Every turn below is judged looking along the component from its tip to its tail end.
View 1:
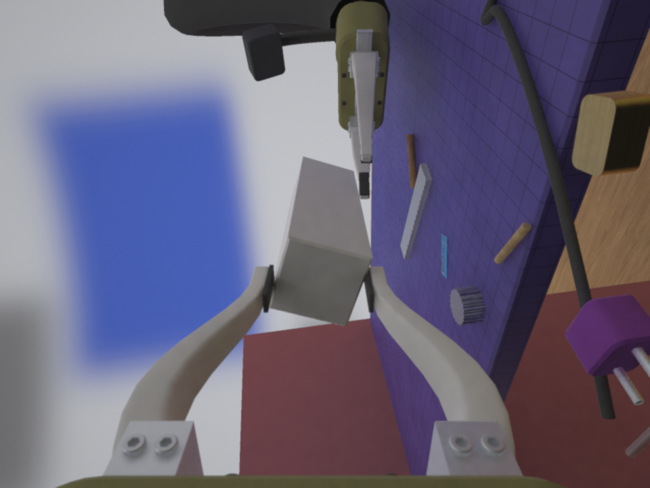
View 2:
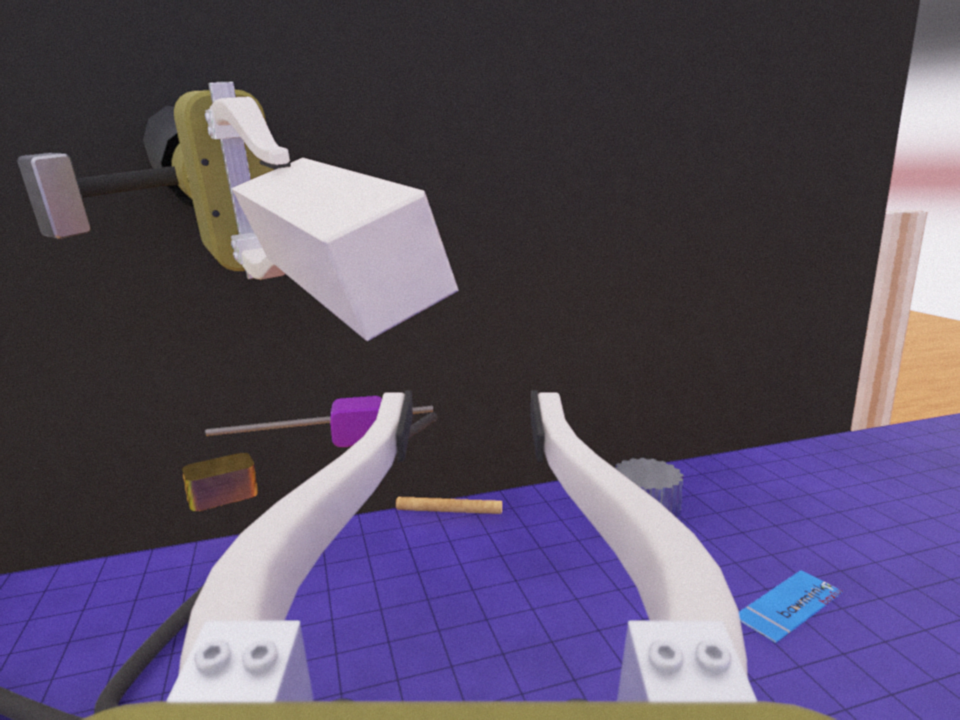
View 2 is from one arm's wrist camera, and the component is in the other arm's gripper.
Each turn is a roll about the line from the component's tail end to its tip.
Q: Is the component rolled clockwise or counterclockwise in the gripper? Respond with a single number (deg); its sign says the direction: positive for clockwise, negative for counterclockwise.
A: -16.3
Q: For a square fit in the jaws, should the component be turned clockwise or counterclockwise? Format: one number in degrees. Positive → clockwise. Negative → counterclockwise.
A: 16.3
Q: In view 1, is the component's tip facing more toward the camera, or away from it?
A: away
